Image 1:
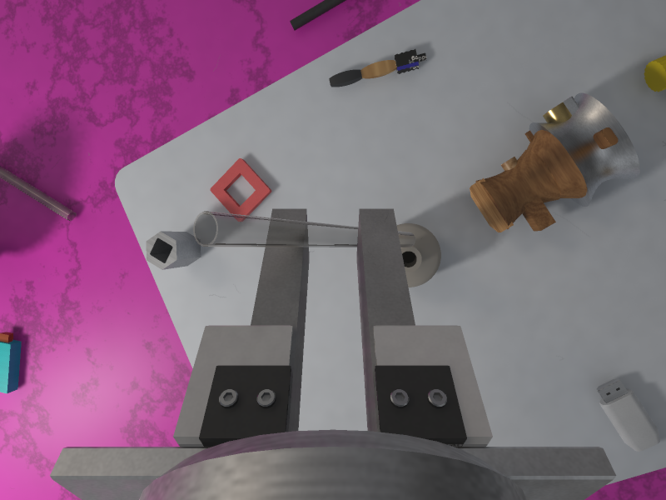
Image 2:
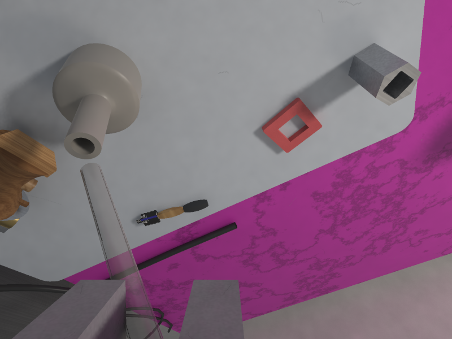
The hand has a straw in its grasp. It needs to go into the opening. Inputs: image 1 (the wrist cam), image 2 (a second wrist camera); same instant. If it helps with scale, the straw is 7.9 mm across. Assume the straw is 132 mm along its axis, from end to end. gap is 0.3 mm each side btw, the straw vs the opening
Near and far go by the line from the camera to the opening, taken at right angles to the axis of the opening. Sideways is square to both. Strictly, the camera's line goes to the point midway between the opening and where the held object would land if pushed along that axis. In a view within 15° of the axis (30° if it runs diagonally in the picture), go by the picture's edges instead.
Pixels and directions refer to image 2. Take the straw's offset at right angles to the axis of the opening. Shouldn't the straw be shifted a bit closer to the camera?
Yes
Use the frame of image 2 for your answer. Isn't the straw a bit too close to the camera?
No
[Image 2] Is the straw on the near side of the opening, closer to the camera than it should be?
No
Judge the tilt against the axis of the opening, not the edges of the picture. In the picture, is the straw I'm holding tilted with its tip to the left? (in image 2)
Yes
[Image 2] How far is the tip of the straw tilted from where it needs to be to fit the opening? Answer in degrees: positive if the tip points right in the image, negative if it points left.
-18°
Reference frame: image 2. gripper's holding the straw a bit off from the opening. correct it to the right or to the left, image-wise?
to the left
